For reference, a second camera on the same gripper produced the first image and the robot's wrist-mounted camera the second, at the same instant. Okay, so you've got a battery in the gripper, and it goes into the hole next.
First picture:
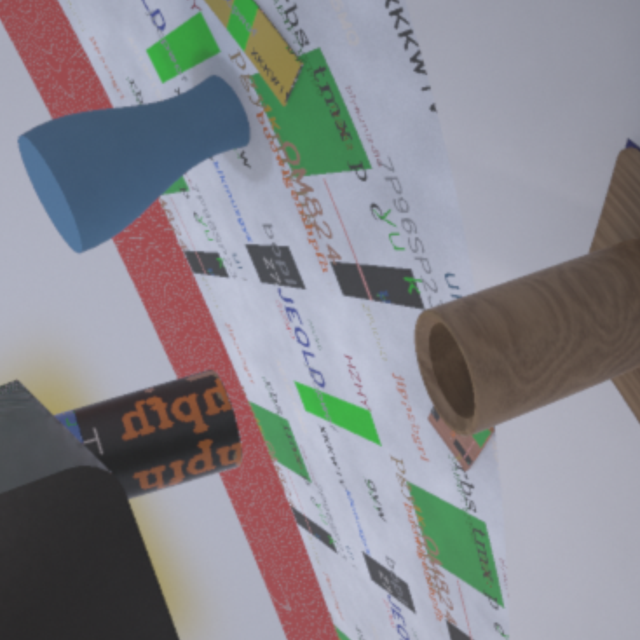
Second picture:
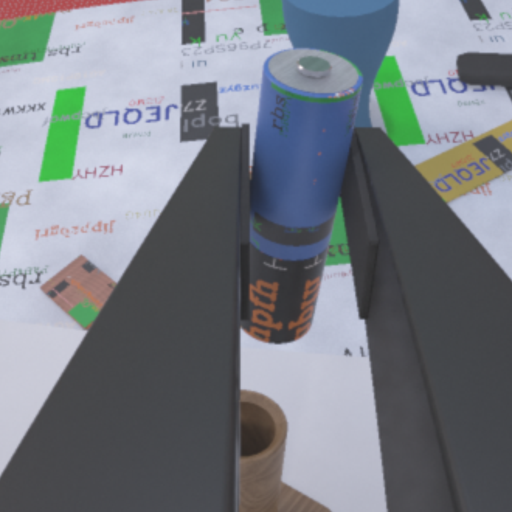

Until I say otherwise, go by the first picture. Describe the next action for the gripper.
Swing the battery's rear end 3° toward the bottom of the picture and 2° further from the camera, pivoting on its tip. Move the battery 5.9 mm toward the bottom of the picture and 2.7 mm further from the camera. Then guide it straight in.
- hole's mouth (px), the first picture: [444, 373]
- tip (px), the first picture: [226, 417]
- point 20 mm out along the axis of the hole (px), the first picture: [354, 406]
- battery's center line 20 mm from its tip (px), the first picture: [121, 448]
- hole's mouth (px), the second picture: [241, 424]
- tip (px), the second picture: [273, 315]
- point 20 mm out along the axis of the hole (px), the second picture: [243, 379]
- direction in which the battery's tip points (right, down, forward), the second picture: [-0.09, 0.79, 0.61]
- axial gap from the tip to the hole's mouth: 44.3 mm
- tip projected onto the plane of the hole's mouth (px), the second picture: [265, 425]
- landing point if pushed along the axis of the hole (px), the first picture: [439, 342]
